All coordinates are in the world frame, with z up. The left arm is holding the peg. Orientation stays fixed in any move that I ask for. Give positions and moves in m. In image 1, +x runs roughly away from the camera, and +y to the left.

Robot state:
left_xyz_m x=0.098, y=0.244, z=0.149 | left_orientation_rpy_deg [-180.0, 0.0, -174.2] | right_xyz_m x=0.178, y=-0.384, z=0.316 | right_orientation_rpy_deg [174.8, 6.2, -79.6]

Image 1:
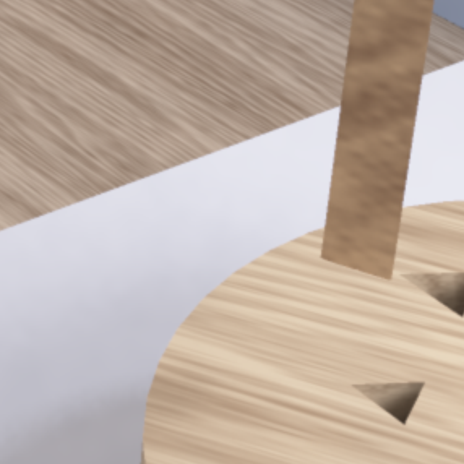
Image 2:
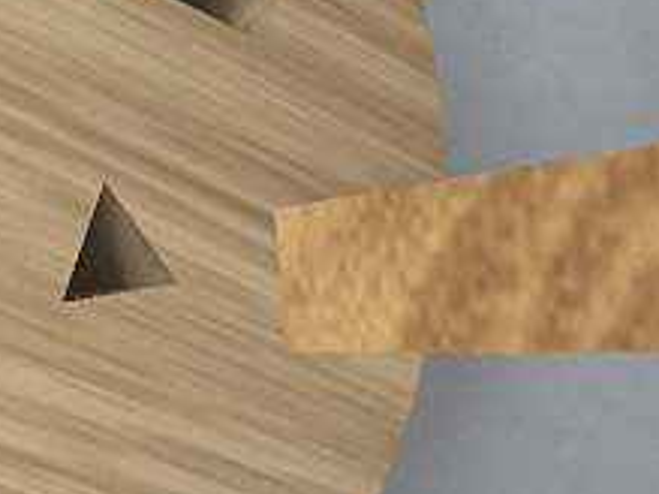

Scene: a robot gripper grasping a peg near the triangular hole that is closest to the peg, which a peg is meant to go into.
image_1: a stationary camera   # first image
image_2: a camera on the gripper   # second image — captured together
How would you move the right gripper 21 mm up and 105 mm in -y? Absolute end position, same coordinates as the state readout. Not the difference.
x=0.178, y=-0.489, z=0.337
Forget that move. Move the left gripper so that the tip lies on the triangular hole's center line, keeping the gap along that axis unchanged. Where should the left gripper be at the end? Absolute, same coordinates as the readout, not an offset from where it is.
x=0.094, y=0.234, z=0.149
